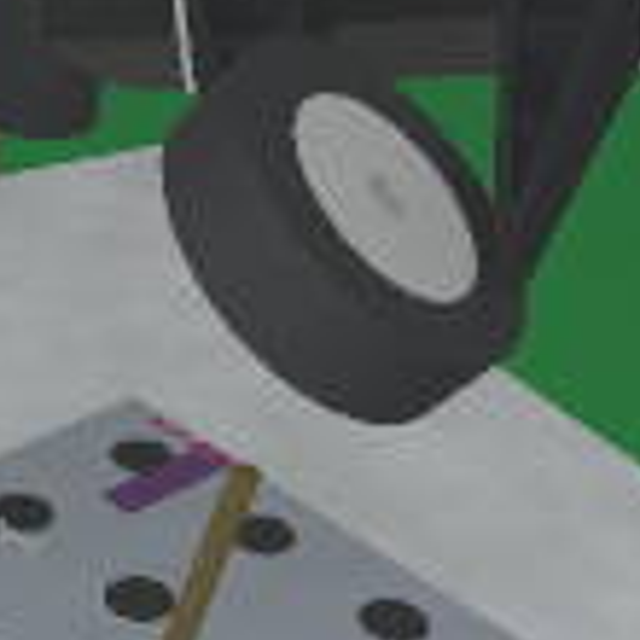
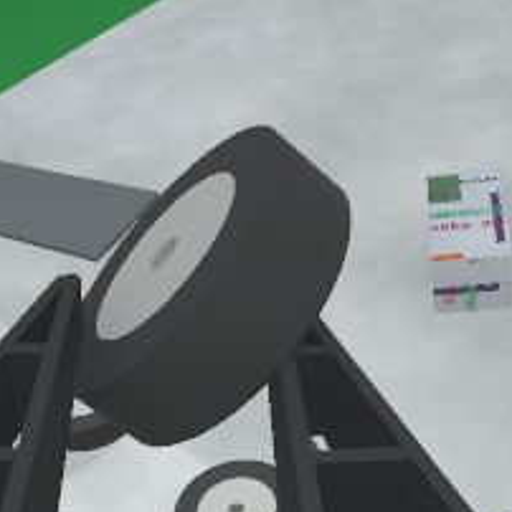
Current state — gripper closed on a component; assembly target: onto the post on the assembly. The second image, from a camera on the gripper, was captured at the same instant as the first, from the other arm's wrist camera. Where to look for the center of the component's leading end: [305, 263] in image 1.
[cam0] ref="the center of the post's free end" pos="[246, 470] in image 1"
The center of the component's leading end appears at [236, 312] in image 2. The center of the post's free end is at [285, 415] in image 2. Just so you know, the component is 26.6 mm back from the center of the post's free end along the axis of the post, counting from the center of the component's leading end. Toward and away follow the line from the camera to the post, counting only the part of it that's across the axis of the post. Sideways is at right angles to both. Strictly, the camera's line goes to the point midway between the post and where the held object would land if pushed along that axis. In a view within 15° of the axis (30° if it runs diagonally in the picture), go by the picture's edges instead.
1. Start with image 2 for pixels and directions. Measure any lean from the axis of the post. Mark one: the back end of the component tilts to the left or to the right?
left
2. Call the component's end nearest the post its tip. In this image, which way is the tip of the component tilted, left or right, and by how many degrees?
Right, 20 degrees
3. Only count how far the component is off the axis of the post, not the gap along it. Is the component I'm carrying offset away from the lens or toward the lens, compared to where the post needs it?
It's offset toward the lens.
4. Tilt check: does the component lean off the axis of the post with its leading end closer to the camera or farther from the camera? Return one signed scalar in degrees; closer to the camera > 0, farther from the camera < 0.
19
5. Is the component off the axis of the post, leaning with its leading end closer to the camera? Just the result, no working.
yes
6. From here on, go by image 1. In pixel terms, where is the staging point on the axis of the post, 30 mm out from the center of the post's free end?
[334, 250]
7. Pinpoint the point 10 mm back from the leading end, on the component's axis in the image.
[368, 212]
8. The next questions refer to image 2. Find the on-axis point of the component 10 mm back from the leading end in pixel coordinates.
[180, 268]
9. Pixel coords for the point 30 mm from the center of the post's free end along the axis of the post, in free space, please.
[209, 291]
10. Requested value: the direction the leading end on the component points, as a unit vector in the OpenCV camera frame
[0.74, 0.63, 0.23]
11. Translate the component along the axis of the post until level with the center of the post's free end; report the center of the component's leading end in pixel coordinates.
[300, 420]
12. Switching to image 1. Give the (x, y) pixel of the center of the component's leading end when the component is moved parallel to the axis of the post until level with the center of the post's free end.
[229, 456]
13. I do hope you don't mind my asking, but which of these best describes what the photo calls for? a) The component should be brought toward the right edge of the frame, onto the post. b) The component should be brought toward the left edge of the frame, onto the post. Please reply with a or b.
a
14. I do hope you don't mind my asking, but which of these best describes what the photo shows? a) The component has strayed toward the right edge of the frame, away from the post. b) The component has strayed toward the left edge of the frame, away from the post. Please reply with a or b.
b
